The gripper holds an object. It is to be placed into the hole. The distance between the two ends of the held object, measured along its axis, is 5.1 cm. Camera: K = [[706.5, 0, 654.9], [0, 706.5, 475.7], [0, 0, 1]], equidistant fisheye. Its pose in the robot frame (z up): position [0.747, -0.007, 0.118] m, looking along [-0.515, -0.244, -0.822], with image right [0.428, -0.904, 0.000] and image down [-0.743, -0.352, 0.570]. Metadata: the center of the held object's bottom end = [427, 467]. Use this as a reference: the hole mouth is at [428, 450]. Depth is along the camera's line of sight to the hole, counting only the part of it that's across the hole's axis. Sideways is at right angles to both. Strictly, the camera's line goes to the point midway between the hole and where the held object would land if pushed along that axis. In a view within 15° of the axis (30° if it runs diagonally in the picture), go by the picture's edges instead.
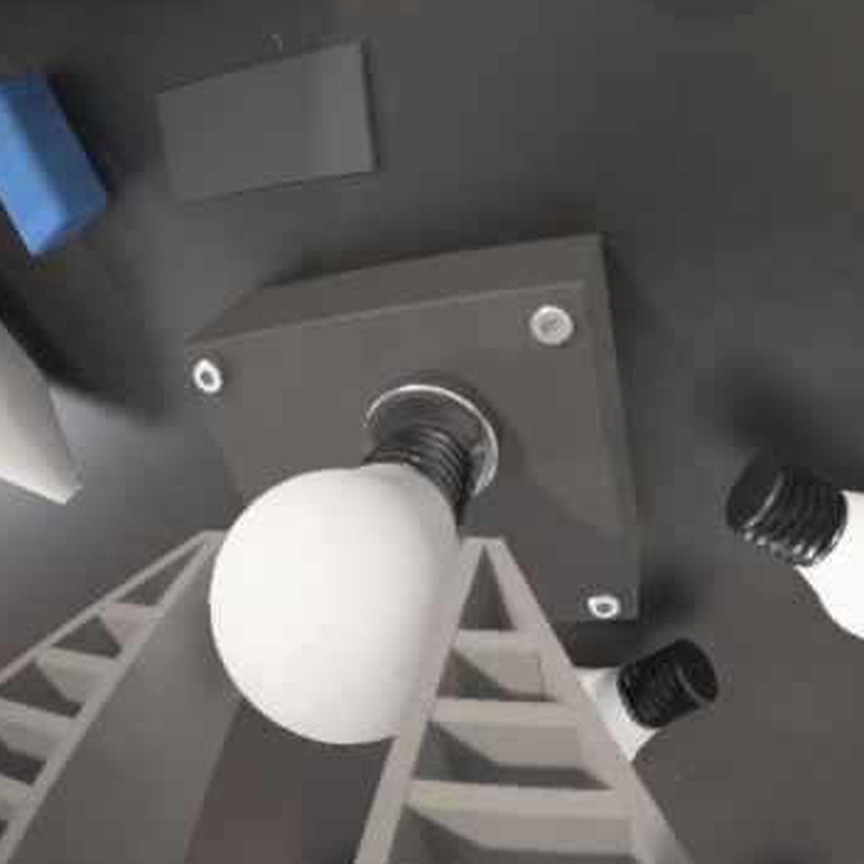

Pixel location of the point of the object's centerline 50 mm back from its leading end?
[295, 693]
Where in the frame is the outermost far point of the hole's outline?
[409, 491]
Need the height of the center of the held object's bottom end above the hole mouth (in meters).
0.0014 m
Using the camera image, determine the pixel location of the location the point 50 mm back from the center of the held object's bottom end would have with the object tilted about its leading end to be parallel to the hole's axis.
[313, 744]
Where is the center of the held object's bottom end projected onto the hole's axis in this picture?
[425, 455]
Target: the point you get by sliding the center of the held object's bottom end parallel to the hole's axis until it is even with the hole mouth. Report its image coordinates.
[429, 462]
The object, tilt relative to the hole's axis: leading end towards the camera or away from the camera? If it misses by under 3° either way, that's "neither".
Away
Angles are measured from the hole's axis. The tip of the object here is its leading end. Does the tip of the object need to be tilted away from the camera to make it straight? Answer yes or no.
no
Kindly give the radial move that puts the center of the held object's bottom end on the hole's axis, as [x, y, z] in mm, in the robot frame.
[2.1, 0.8, 0.0]
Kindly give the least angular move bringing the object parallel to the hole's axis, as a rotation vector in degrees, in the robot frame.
[3, -9, 0]
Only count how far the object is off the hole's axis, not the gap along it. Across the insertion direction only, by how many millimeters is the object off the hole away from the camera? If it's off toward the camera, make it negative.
+2.0 mm
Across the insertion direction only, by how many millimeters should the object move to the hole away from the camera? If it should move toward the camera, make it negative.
-2.0 mm
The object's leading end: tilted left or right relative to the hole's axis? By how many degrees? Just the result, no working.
Right, 4°
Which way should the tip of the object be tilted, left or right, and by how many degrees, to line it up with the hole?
Left, 4 degrees
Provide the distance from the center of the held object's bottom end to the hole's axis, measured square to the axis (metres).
0.0022 m
